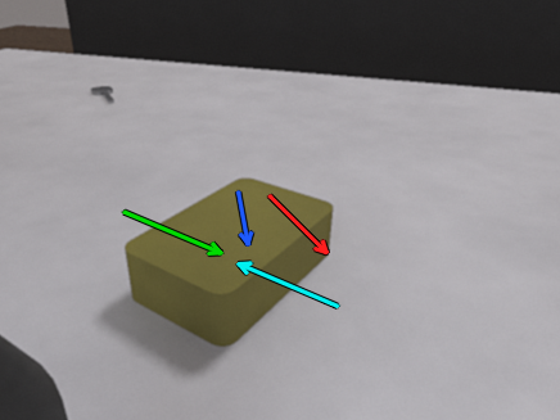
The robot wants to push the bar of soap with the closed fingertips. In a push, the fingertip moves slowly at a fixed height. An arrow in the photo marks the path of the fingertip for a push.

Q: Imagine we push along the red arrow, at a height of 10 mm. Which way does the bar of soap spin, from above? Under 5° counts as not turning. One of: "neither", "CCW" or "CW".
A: CW
